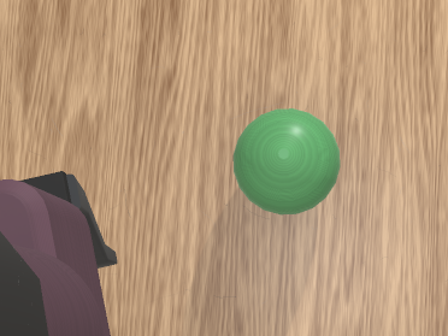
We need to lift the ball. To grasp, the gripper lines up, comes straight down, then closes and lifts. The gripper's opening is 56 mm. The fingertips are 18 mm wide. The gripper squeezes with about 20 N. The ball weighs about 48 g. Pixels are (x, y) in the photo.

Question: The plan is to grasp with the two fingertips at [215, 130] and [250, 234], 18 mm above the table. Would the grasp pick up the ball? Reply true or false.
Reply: false
